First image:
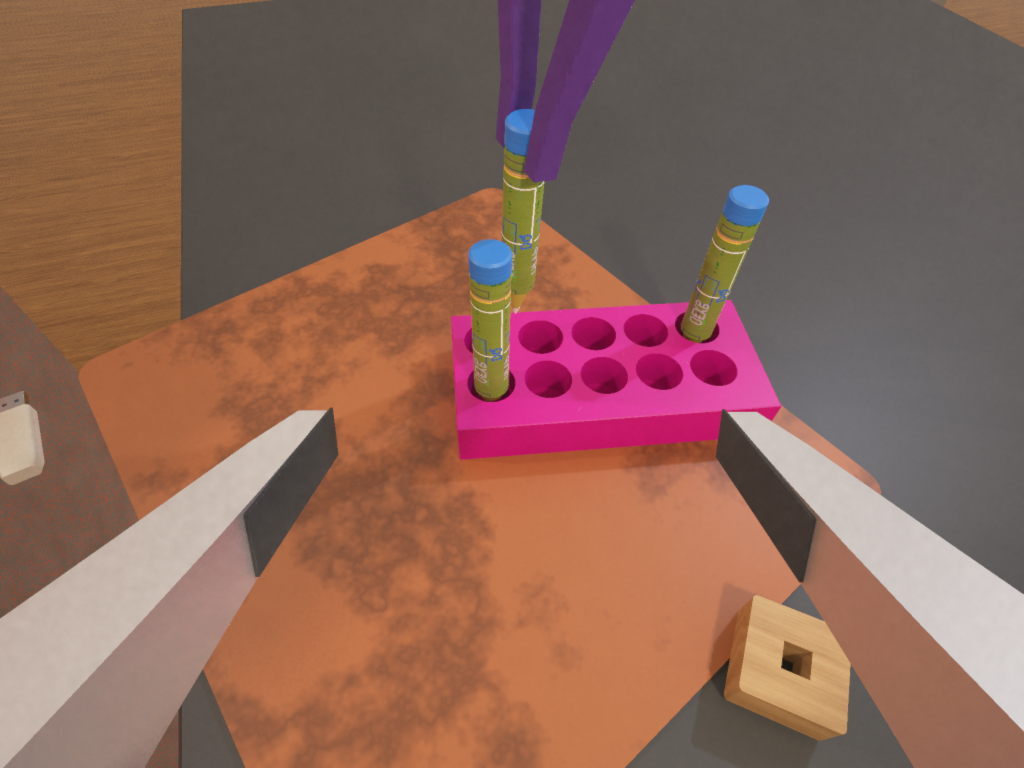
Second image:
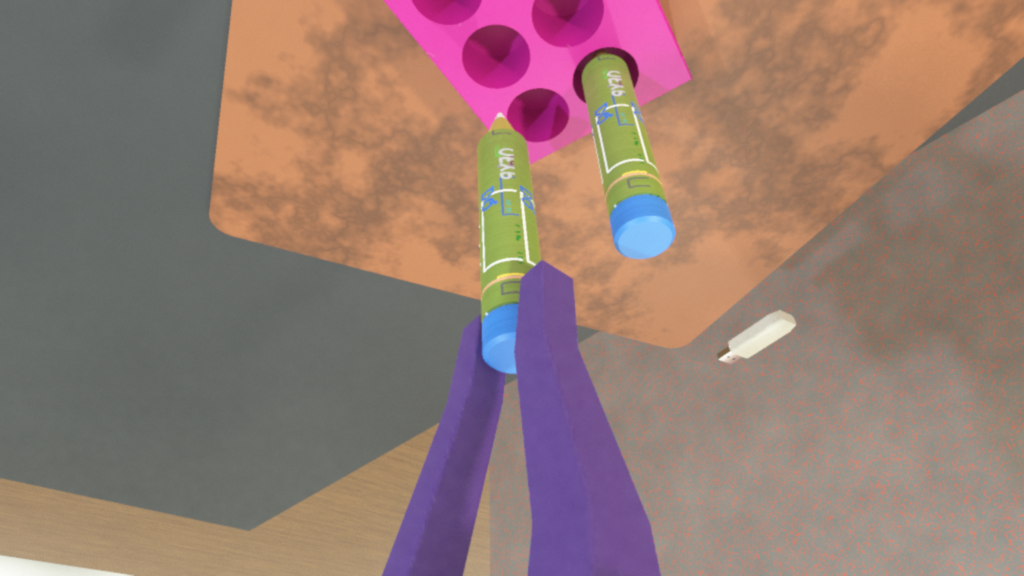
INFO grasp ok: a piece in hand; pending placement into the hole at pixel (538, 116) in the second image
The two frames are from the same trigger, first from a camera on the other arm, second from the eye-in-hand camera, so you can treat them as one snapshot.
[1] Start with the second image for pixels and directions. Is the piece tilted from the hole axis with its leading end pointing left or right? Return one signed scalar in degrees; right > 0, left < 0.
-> -1
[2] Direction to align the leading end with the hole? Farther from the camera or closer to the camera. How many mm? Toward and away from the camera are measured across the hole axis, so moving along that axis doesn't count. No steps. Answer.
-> Farther, 9.7 mm
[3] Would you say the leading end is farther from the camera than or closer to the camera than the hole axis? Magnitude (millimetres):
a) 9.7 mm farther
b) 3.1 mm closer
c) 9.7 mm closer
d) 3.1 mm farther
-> c
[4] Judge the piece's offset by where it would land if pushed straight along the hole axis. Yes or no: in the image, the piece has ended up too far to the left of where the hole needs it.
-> Yes
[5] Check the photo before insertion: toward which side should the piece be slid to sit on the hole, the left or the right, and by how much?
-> The right, 13.5 mm
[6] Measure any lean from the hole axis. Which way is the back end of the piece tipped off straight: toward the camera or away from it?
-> The back end is tipped toward the camera.
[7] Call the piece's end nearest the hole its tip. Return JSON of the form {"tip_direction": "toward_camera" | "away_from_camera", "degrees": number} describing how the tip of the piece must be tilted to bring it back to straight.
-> {"tip_direction": "toward_camera", "degrees": 2}
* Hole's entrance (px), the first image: (487, 339)
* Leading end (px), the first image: (515, 312)
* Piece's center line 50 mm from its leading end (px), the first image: (520, 233)
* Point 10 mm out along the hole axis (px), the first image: (486, 326)
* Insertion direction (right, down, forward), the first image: [-0.02, 0.61, 0.79]
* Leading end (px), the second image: (499, 114)
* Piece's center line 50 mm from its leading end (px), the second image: (507, 210)
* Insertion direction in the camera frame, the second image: [-0.04, -0.77, 0.64]
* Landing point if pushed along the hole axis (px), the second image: (499, 95)
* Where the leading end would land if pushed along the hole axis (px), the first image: (514, 327)
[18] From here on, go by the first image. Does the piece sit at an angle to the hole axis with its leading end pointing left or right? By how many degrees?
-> Left, 1 degree
